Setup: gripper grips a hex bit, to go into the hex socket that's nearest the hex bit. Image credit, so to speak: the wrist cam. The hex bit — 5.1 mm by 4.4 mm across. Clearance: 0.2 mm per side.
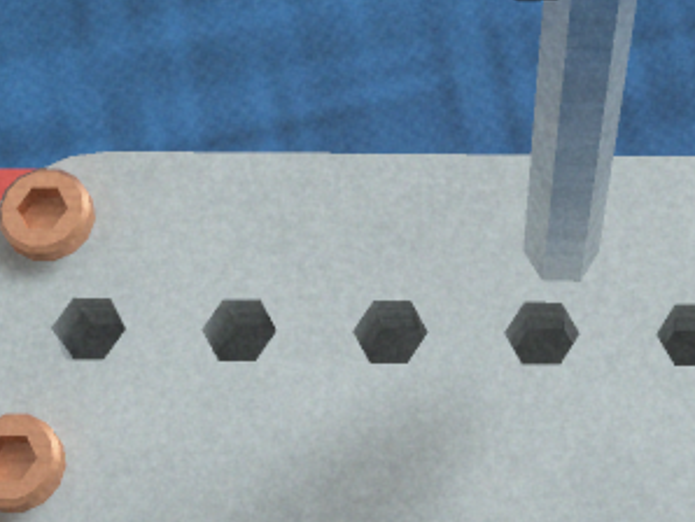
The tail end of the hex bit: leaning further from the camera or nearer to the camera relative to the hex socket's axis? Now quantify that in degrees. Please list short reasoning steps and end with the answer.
If it were straight, the hex bit would be seen about 21° from end-on
It's seen about 26° from end-on
Its tail end leans 26 - 21 = 5° further from the camera, so its lower end points nearer to the camera
=> 5° further
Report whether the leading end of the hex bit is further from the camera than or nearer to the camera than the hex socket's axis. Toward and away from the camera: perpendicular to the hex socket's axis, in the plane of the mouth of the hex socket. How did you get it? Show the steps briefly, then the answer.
Lower end at (560, 253), hex socket at (542, 333)
Gap along the axis ≈ 11.9 mm
Pushed straight in, it lands at (566, 311)
Its miss has a component of 18.7 px further from the camera
Scale that way ≈ 13.03 px/mm
Offset = 18.7 / 13.03 = 1.4 mm
=> further
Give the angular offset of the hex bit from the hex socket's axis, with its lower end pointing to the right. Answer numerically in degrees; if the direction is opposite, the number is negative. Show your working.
Lower end at (560, 253)
30 mm back along its center line: (587, 21)
If it were straight, that would be at (541, 58)
The difference has a component of 50.5 px to the right
At about 18.08 px/mm, that's 50.5 / 18.08 = 2.8 mm
Its tail end leans asin(2.8 / 30) = 5° that way, so its lower end points to the left
=> -5
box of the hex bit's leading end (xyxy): [525, 223, 596, 283]
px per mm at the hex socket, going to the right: 13.8
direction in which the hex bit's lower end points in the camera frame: [-0.07, 0.47, 0.88]
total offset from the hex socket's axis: 2.4 mm
